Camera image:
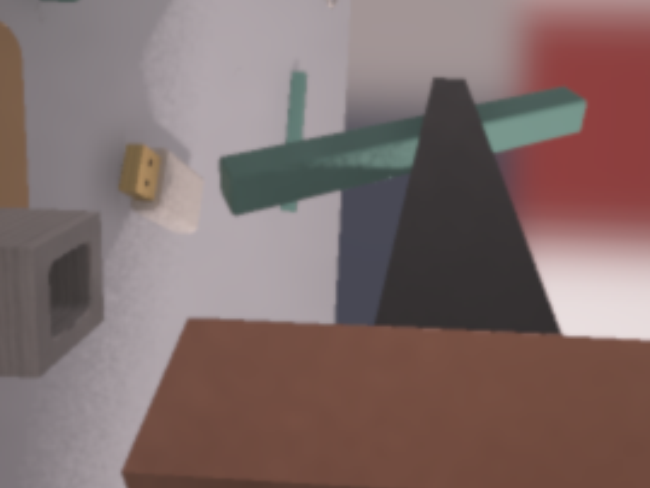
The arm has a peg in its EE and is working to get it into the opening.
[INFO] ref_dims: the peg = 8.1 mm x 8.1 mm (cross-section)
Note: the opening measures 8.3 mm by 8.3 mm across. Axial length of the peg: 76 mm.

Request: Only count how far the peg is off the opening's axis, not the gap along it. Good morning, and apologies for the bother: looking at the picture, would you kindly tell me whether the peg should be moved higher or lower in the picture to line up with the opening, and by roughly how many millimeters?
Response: Lower, by 14.0 mm

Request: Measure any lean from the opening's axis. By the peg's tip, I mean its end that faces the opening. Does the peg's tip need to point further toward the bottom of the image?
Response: No

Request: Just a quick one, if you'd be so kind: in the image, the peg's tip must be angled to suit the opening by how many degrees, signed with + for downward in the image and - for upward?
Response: -17°

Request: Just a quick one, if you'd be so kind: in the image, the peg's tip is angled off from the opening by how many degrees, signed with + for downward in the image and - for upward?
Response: +17°

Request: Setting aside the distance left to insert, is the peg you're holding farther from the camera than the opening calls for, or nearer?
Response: Farther

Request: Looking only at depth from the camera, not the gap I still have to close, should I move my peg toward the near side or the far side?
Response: Toward the near side.

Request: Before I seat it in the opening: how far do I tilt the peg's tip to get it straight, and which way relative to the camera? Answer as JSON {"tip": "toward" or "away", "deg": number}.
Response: {"tip": "away", "deg": 28}

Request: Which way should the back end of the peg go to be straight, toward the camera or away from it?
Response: Toward the camera, by 28°.
